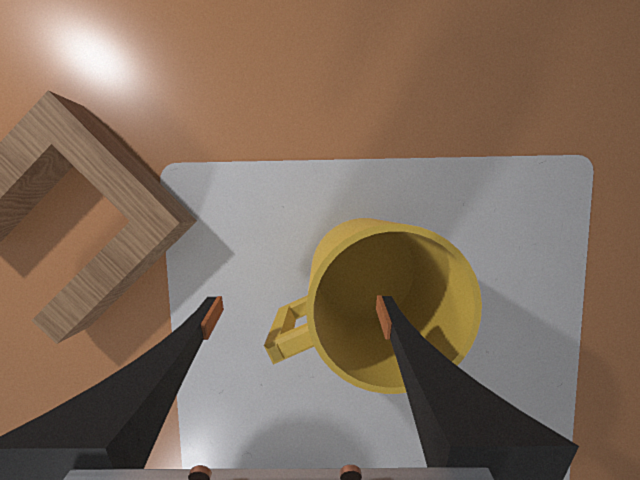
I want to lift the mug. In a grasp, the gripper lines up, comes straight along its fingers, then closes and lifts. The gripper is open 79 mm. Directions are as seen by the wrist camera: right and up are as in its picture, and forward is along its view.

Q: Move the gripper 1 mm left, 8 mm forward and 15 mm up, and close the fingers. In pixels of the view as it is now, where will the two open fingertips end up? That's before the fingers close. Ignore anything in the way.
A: [226, 271] and [371, 270]

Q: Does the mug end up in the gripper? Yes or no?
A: Yes

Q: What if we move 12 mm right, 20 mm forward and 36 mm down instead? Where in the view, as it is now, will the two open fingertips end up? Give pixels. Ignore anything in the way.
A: [254, 356] and [389, 355]

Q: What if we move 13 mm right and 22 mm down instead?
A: [248, 345] and [401, 344]

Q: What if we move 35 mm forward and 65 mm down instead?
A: [241, 391] and [365, 391]

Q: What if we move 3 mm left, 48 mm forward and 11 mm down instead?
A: [242, 303] and [358, 303]

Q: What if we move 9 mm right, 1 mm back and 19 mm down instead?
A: [239, 339] and [393, 339]

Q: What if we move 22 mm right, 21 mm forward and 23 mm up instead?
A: [272, 256] and [406, 255]

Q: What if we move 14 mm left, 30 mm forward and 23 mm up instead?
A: [217, 255] and [345, 255]

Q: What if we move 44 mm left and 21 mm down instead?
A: [137, 342] and [291, 341]
